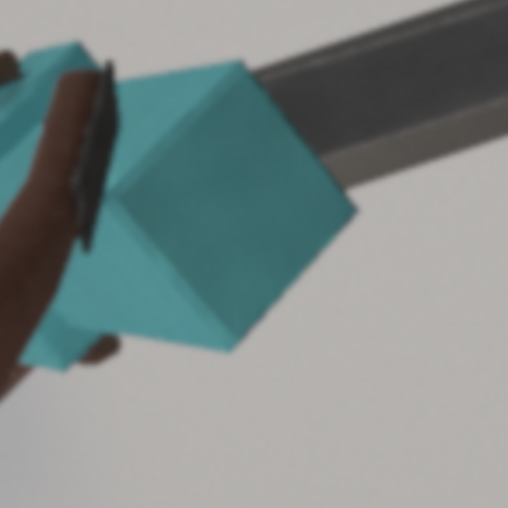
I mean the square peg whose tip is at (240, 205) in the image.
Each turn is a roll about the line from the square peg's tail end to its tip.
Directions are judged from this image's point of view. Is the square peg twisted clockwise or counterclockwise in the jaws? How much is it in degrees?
21° counterclockwise
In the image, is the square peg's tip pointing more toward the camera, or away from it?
Toward
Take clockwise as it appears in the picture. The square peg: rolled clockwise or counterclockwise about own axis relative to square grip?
Counterclockwise
